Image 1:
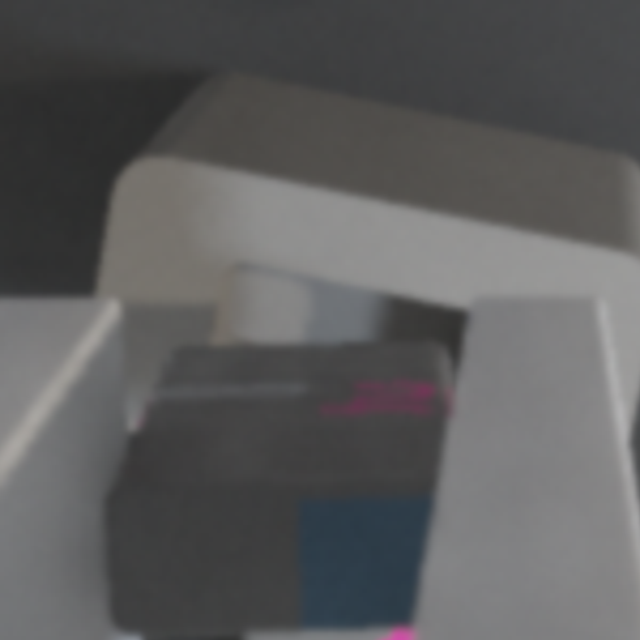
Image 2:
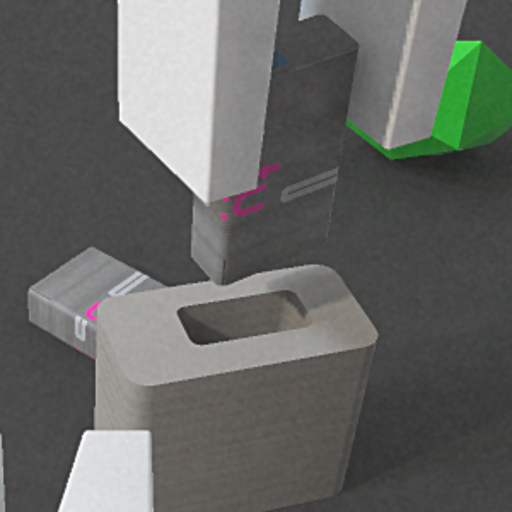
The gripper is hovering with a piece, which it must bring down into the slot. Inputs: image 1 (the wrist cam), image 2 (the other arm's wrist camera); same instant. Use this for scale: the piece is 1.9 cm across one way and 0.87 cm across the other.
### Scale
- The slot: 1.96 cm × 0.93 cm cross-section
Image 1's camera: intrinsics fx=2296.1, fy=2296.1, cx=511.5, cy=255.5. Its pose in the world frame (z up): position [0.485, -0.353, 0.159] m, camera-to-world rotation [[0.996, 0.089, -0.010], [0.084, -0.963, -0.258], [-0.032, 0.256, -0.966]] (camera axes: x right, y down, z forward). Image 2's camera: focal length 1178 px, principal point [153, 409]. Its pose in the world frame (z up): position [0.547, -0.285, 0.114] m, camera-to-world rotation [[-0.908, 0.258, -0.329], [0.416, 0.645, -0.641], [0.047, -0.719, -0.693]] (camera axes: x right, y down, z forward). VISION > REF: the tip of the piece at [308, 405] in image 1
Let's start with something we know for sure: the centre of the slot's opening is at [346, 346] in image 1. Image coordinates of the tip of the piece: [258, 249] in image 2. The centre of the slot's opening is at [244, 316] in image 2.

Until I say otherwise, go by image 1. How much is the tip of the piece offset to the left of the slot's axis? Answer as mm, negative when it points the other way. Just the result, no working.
+1.1

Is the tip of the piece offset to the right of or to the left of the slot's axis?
left

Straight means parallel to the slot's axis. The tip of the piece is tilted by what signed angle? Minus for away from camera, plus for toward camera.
-6°

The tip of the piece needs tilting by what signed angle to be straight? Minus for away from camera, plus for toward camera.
+6°

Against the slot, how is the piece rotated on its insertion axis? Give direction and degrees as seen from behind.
Anticlockwise 13°

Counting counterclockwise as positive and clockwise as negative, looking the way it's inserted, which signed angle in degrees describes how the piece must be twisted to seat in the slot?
-13°

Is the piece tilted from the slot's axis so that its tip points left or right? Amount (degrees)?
left, 3°

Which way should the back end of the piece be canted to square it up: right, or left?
It should be canted left.

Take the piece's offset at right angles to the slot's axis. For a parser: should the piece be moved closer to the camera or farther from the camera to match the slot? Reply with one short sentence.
It should be moved closer to the camera.

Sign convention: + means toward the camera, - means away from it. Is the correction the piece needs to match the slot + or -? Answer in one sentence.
The correction is +.

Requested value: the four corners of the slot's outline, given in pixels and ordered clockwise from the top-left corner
[223, 257], [492, 314], [466, 433], [201, 378]

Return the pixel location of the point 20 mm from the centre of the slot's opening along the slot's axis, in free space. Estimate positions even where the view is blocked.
[314, 439]

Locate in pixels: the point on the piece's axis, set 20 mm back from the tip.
[297, 486]

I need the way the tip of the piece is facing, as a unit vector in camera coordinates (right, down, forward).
[-0.05, -0.18, 0.98]

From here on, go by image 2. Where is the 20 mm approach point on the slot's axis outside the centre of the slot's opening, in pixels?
[259, 205]

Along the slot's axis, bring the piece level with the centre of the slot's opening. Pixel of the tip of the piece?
[250, 312]

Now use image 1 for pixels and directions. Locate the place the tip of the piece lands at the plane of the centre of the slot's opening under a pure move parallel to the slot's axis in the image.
[327, 353]
